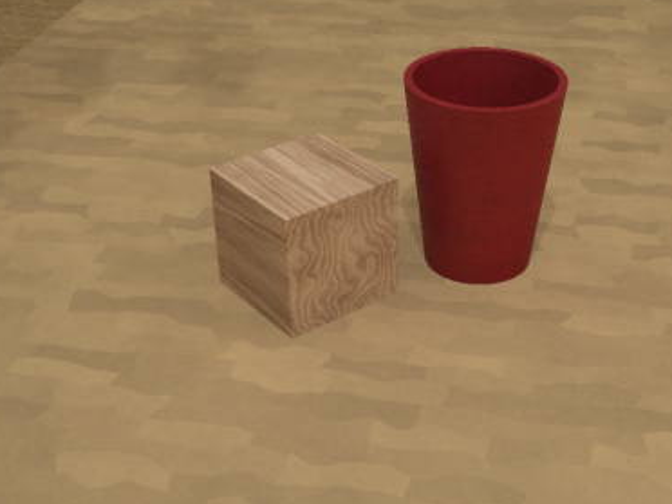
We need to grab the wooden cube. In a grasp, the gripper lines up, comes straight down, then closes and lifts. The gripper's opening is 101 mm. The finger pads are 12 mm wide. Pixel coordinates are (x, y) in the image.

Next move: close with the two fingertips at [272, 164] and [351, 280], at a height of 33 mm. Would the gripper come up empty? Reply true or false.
false
